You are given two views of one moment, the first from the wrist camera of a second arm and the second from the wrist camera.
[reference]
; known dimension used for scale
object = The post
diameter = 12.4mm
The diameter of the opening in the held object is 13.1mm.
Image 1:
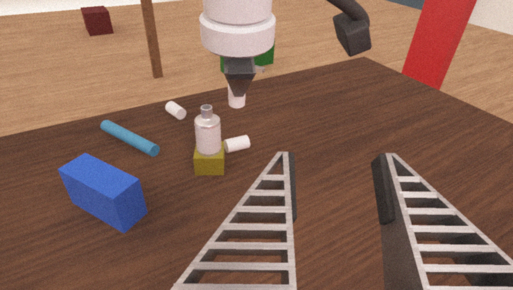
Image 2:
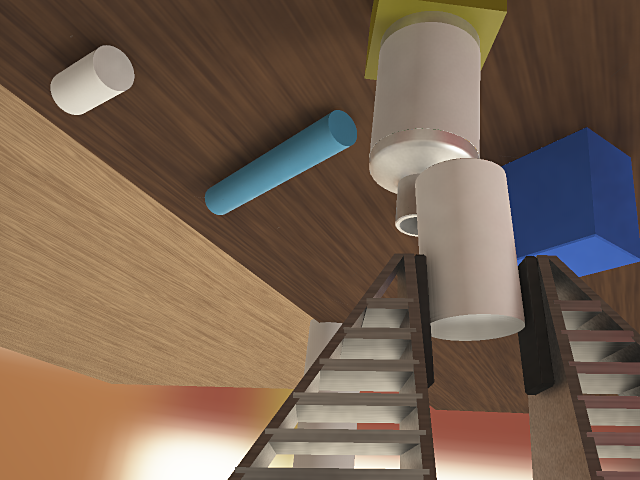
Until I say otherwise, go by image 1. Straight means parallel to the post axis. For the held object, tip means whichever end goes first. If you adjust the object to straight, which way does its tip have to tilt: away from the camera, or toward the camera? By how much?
Toward the camera, 6.0 degrees
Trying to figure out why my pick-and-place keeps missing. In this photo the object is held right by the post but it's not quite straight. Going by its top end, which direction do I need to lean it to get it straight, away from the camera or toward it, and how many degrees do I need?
Away from the camera, 6.0°
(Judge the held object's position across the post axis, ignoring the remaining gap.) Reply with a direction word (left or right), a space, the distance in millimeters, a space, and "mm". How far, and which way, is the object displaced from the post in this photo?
right 32.4 mm
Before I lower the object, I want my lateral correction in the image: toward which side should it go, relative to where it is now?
The left.
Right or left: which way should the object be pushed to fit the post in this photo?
It should be pushed to the left.
